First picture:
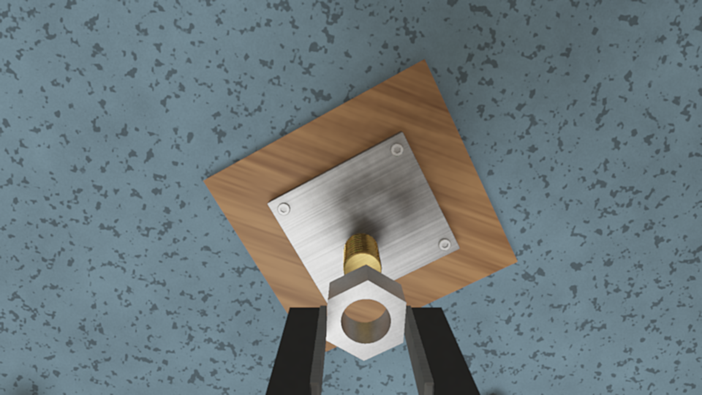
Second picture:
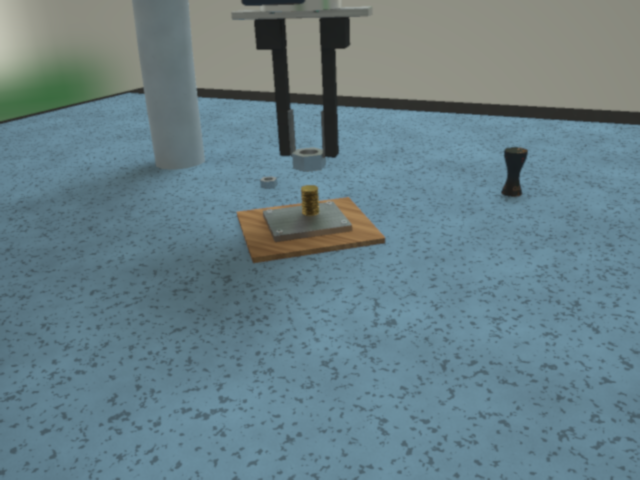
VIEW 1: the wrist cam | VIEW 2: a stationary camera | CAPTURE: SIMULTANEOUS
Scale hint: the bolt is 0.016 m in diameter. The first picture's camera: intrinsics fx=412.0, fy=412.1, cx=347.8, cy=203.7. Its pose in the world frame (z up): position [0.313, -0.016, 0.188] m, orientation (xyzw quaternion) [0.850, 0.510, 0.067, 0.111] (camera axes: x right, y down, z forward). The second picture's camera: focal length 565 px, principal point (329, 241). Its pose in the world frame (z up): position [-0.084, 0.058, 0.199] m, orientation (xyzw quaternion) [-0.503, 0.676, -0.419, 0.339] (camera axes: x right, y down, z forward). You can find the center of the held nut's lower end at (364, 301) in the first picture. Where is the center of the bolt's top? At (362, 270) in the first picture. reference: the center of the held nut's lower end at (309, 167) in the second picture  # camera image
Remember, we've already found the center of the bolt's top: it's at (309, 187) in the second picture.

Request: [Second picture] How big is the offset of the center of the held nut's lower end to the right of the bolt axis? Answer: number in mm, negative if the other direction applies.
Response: +1.2
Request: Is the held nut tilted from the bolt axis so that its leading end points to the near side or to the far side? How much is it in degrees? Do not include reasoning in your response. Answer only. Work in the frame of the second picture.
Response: 0.0 degrees
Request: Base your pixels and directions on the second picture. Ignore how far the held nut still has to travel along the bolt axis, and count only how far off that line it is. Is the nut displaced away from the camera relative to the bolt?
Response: Yes
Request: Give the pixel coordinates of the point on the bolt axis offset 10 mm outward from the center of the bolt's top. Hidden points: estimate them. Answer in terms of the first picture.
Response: (363, 281)
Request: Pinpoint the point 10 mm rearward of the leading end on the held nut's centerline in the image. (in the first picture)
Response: (365, 316)
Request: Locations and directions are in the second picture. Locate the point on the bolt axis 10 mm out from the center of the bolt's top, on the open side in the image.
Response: (308, 176)
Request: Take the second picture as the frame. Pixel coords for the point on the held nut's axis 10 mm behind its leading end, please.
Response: (309, 155)
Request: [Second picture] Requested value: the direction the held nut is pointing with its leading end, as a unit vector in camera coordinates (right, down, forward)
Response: [0.04, 0.91, 0.42]
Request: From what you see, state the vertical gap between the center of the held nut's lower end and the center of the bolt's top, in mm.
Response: 17.2 mm
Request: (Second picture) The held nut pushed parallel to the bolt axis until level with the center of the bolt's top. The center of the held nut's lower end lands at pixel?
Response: (310, 185)
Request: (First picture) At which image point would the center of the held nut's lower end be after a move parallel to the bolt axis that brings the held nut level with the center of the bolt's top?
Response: (362, 280)
